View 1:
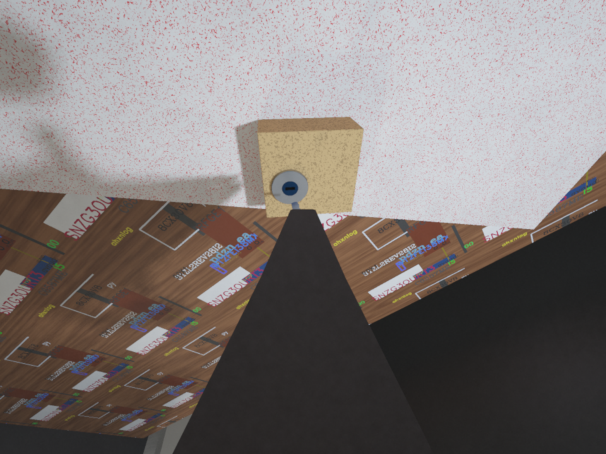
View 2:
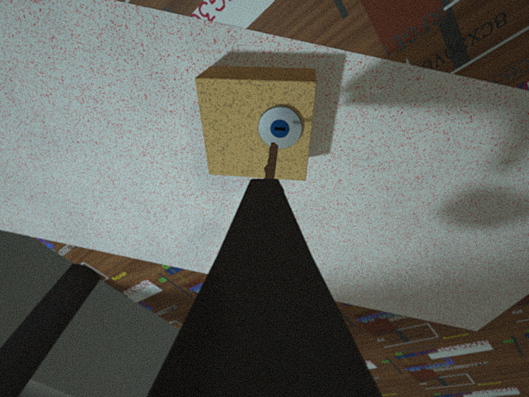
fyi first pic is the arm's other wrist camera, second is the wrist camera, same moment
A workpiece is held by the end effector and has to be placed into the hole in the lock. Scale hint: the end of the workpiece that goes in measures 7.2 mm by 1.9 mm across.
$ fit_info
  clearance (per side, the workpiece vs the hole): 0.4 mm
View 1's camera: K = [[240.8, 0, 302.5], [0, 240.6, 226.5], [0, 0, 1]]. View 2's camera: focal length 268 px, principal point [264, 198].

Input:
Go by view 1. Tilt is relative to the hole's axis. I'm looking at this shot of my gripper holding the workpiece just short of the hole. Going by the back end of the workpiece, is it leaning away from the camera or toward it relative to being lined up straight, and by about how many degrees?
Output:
Toward the camera, 14°
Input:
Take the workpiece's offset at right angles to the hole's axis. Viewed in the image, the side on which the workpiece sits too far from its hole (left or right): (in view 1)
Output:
Right
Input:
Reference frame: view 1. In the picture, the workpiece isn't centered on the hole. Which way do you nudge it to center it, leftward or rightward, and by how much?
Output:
Leftward, 2.4 mm
